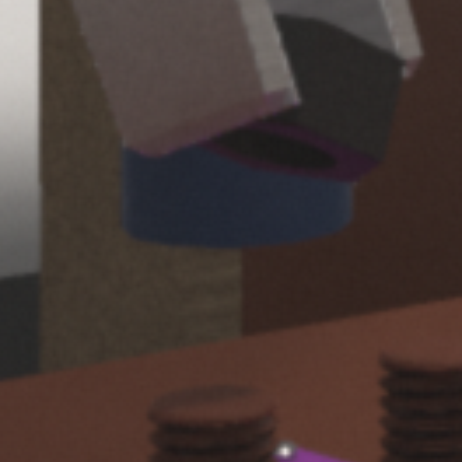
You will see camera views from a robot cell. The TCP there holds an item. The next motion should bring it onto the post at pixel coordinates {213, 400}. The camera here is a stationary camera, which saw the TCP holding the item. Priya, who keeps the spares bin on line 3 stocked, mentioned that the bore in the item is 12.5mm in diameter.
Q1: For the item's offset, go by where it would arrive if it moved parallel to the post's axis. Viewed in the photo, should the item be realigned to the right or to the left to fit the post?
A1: Left
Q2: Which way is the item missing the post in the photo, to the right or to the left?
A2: It's missing it to the right.
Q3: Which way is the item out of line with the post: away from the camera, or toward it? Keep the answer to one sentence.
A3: It is out of line away from the camera.
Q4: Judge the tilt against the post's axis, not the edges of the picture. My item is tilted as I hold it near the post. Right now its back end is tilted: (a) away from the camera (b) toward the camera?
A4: a
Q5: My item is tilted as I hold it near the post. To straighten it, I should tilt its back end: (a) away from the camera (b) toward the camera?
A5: b
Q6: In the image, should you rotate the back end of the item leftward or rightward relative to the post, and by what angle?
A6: Leftward, 14°
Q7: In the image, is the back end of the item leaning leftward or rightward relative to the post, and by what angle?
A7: Rightward, 14°
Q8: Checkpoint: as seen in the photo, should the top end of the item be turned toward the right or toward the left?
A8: left
